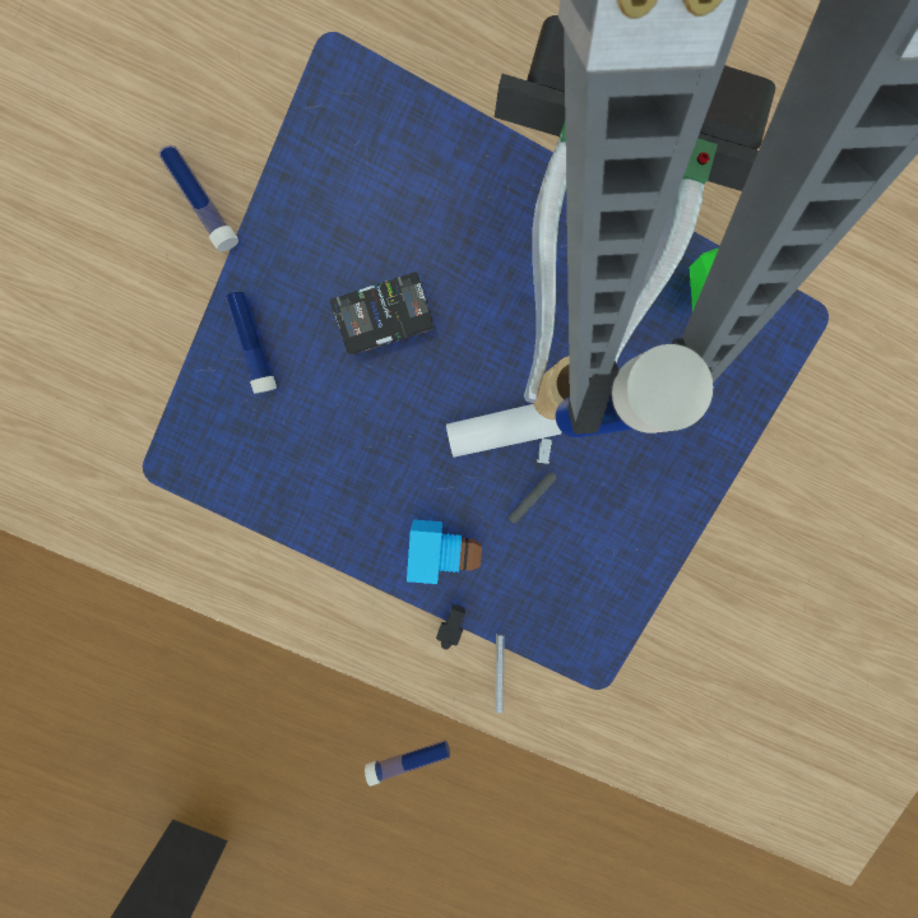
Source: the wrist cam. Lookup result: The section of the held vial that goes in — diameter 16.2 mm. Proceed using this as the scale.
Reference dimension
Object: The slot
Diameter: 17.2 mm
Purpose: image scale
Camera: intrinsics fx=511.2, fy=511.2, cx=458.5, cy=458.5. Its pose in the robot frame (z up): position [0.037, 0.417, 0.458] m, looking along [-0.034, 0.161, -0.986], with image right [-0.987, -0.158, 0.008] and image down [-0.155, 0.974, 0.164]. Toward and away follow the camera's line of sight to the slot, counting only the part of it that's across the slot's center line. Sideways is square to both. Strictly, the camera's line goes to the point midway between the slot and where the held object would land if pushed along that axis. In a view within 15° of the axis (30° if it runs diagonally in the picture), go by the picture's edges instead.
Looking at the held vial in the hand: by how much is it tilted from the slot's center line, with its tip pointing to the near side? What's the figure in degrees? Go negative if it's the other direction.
0

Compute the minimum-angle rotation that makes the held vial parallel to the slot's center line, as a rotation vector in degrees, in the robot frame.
[0, 0, 0]

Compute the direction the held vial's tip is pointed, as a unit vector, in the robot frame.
[-0.01, 0.16, -0.99]

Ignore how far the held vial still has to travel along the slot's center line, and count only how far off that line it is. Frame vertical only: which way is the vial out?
Toward the bottom

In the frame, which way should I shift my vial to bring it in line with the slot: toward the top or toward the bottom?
top

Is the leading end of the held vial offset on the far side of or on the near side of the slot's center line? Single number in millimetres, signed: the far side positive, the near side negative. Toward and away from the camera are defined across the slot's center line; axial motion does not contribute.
-7.3

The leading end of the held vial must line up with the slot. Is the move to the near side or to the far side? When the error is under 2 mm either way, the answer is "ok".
far side

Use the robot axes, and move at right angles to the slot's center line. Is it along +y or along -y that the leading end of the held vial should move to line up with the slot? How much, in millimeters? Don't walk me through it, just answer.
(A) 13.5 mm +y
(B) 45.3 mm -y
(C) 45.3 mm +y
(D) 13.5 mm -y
D
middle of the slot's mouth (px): (578, 383)
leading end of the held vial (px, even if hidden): (575, 416)
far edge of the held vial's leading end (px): (592, 409)
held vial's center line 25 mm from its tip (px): (594, 410)
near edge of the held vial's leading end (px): (558, 424)
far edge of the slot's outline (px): (597, 375)
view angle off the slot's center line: 17°
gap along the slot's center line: 4.4 mm
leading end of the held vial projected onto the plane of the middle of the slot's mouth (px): (572, 417)
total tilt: 0°
